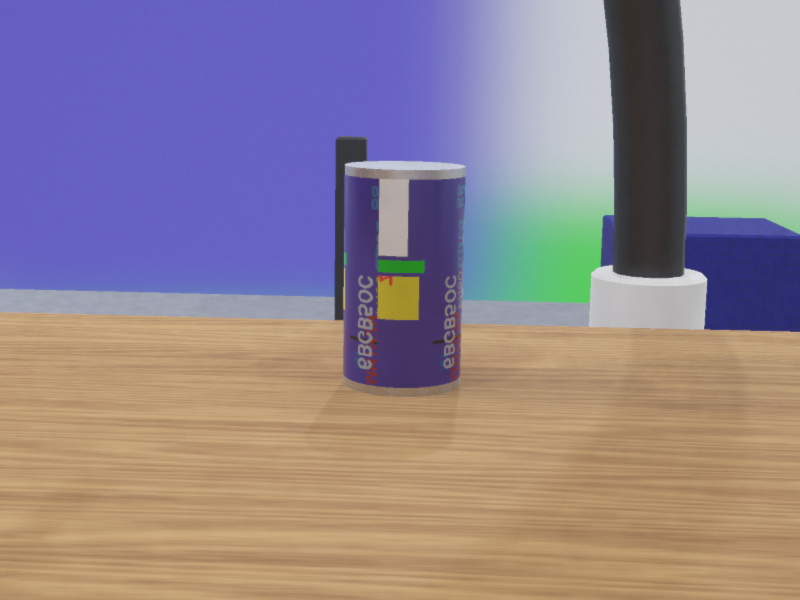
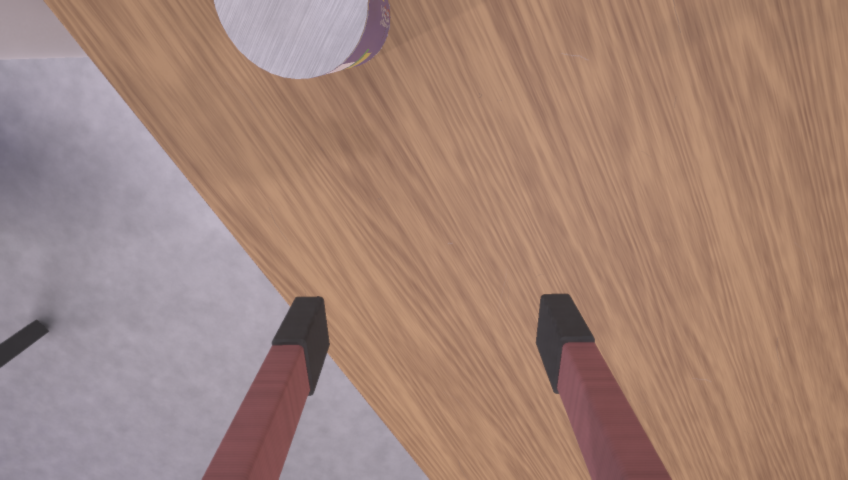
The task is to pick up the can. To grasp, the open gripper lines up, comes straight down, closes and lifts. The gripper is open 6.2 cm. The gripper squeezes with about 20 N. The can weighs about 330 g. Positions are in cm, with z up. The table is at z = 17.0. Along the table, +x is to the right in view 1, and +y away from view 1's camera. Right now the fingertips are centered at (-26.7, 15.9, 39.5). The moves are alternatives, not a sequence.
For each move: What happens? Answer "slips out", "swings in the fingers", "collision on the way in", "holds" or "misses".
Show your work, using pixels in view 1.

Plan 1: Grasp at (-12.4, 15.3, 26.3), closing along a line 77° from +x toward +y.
Open fingertips: (451, 227) and (472, 215)
Their height above the table: 9.3 cm
Way in: clear.
The fingers overlap it by 2.9 cm from their tips.
They meet a corner or a slope.
That's too steep for friction to hold.
Answer: slips out

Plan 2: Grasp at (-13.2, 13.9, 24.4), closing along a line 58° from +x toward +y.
Open fingertips: (417, 265) and (474, 252)
Their height above the table: 7.4 cm
Way in: clear.
The fingers overlap it by 4.8 cm from their tips.
They meet a corner or a slope.
That's too steep for friction to hold.
Answer: slips out
